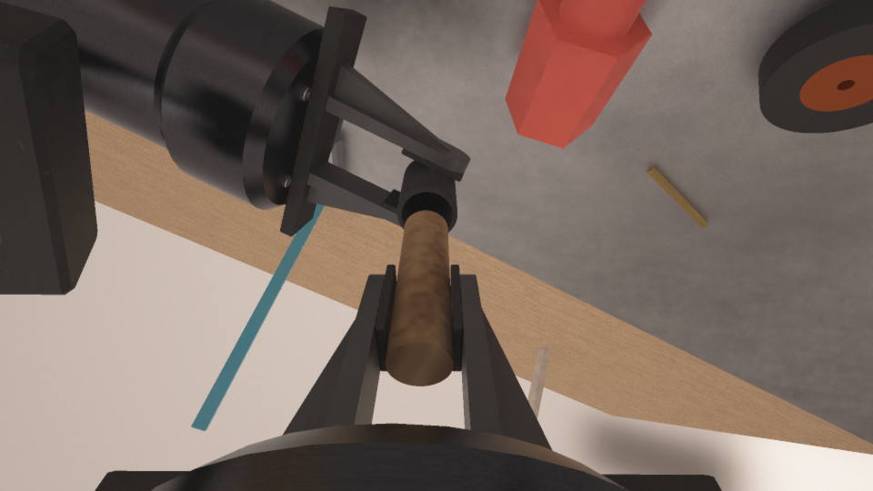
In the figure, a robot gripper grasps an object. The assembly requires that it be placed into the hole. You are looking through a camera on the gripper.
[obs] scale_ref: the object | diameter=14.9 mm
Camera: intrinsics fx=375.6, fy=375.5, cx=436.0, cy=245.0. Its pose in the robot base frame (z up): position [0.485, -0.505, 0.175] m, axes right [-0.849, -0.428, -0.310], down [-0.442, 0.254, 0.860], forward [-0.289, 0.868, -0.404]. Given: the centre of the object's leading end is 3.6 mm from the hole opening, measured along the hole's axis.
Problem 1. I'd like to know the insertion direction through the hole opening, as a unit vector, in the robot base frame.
[0.00, 0.58, -0.82]
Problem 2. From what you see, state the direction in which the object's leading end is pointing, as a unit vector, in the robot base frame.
[0.01, 0.57, -0.82]
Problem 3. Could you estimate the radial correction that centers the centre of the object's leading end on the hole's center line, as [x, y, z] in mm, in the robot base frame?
[1.6, -2.7, -1.9]
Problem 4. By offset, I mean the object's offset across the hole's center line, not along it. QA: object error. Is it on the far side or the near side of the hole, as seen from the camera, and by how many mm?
Far side, 3.7 mm
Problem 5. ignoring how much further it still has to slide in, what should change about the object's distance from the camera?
make it closer
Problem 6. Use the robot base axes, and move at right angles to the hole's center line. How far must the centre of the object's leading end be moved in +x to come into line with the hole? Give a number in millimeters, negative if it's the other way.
+1.6
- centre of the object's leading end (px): x=426, y=229
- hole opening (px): x=427, y=215
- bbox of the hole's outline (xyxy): [401, 192, 452, 236]
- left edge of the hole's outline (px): x=401, y=213
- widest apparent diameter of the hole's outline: 51 px
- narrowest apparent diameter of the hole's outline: 44 px
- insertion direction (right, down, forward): [0.01, -0.56, 0.83]
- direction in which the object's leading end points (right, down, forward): [0.00, -0.57, 0.82]
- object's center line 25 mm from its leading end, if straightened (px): x=423, y=275
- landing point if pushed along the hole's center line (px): x=426, y=224
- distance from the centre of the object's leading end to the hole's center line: 3.7 mm
